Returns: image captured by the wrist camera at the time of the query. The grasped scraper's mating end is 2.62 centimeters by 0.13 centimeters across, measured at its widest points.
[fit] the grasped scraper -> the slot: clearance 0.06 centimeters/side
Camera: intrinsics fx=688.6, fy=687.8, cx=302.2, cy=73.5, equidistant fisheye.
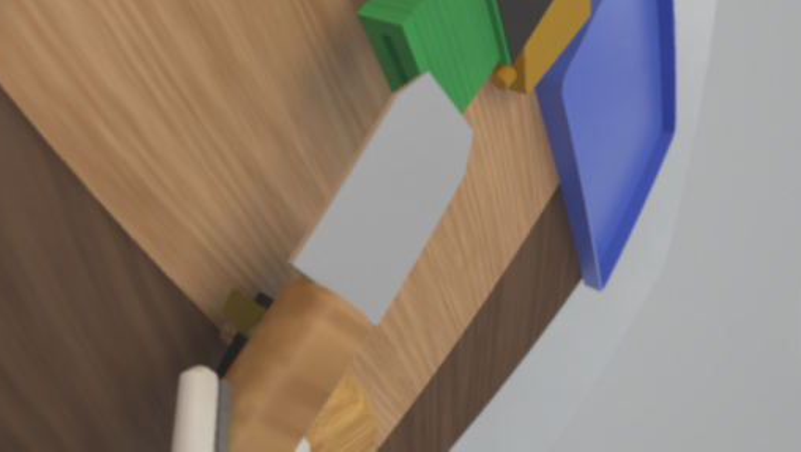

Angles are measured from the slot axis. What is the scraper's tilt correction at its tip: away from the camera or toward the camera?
The tip needs 4° away from the camera.
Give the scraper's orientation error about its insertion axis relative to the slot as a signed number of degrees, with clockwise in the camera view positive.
-13°
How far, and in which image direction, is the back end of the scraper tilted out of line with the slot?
5° to the right
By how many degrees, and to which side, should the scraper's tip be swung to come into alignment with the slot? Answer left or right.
5 degrees, right
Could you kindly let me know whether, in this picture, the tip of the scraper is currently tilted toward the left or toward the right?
The tip is tilted toward the left.
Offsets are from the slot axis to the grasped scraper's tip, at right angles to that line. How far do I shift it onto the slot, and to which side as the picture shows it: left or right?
9.9 mm to the left
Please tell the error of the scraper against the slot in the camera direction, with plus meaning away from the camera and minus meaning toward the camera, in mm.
-13.4 mm
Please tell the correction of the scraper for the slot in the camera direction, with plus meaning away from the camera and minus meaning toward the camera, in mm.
+13.4 mm
